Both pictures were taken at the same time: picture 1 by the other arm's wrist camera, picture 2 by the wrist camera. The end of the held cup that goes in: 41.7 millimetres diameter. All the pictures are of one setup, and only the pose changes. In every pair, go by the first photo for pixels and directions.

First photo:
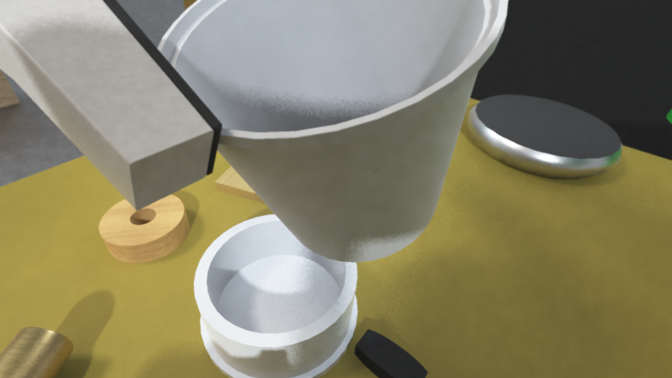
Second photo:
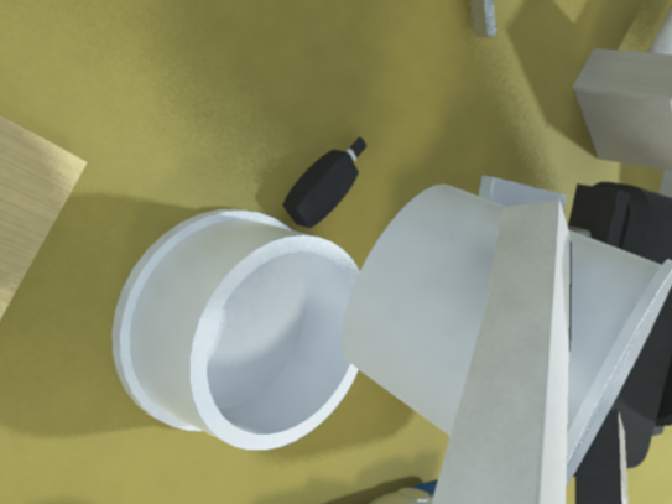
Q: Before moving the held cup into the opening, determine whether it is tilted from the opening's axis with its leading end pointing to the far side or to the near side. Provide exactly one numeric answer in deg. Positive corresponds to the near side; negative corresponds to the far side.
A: -15
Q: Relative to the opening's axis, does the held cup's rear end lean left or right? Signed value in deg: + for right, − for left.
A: -14
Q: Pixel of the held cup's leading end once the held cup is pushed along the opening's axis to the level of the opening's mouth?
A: (348, 263)

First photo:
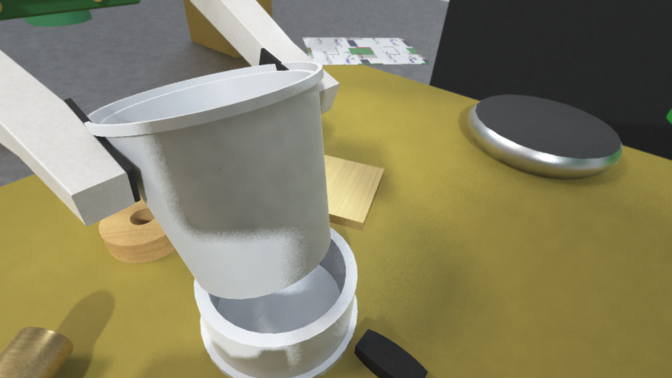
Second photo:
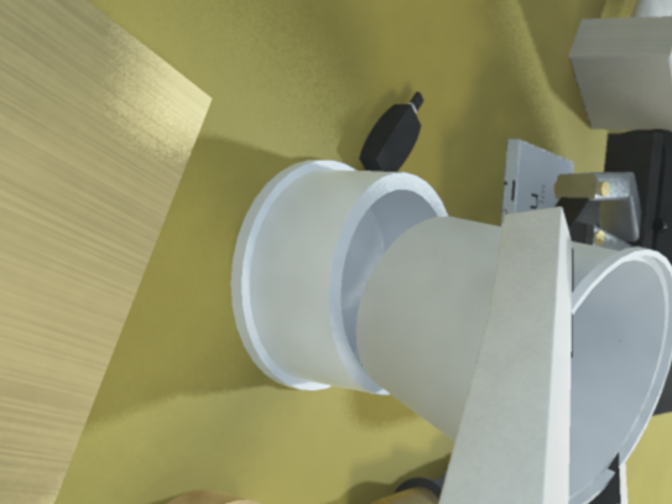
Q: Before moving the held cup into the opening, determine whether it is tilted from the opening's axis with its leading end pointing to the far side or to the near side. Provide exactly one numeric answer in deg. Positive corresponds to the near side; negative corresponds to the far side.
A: 13
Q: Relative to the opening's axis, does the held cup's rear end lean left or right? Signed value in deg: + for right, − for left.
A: -10
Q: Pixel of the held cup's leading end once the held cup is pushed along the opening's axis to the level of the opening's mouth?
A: (266, 265)

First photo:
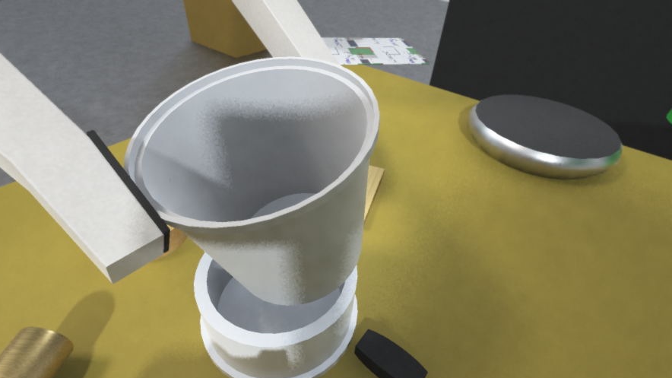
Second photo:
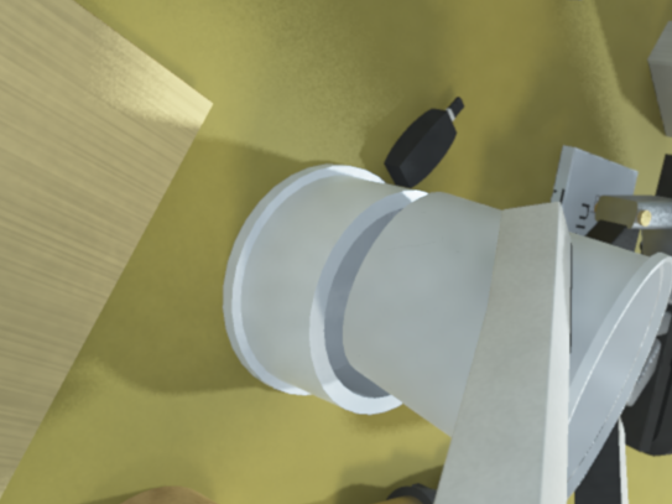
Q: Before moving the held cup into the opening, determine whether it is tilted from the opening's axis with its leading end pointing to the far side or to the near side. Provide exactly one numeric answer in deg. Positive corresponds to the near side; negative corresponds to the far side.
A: -9
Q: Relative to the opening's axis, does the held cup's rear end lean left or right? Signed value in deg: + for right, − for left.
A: -11
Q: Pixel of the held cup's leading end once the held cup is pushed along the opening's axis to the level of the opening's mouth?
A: (297, 254)
